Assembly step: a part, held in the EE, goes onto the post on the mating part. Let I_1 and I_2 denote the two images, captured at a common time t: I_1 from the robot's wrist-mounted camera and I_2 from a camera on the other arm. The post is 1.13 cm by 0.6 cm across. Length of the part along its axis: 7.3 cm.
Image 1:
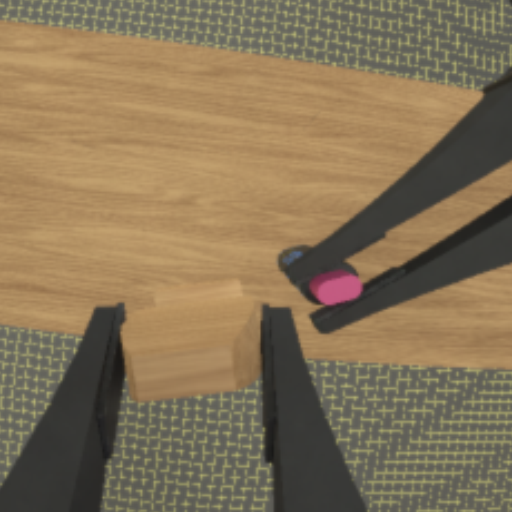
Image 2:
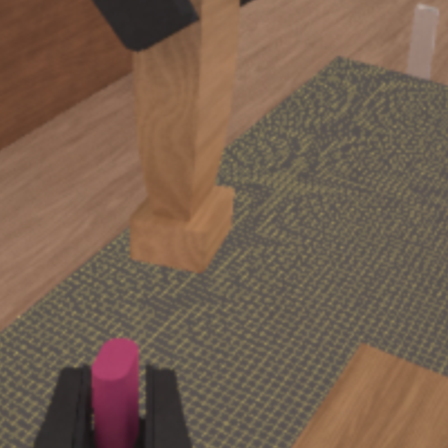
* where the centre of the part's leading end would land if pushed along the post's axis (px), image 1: (203, 310)
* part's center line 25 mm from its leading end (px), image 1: (198, 327)
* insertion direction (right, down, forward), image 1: [0.01, 0.08, 1.00]
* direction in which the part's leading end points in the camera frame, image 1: [0.01, 0.09, 1.00]
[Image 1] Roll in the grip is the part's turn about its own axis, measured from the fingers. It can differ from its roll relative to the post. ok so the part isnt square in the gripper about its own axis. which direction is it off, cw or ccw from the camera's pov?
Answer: ccw
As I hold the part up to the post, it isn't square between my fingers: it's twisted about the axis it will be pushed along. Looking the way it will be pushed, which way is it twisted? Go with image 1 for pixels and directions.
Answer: Counterclockwise
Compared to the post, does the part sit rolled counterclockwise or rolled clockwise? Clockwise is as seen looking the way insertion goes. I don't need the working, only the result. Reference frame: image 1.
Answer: clockwise
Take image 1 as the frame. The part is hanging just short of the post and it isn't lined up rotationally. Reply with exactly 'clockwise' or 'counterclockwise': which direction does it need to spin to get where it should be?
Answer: counterclockwise
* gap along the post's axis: 4 mm
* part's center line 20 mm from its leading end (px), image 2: (186, 146)
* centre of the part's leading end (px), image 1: (202, 312)
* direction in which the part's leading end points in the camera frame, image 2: [-0.02, 0.89, 0.46]
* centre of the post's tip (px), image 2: (115, 358)
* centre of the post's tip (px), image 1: (340, 290)
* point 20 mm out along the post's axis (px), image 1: (353, 299)
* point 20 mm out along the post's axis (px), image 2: (112, 250)
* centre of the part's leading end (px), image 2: (182, 242)
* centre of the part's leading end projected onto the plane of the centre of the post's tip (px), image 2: (182, 259)
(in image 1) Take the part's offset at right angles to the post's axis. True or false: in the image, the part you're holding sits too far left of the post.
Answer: True
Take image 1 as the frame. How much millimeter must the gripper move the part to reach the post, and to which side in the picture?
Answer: 34 mm to the right
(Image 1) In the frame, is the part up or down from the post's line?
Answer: It's down from the line in the frame.
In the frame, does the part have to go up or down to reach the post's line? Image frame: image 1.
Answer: It has to go up in the frame.
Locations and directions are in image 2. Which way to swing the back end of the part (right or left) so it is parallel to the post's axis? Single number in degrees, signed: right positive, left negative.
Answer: -1
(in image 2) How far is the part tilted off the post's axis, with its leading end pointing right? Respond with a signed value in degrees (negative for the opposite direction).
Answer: -1
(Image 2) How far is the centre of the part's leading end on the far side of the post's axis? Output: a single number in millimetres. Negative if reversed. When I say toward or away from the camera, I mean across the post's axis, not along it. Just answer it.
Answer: 32
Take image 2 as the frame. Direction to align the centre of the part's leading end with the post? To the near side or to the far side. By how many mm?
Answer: 32 mm to the near side
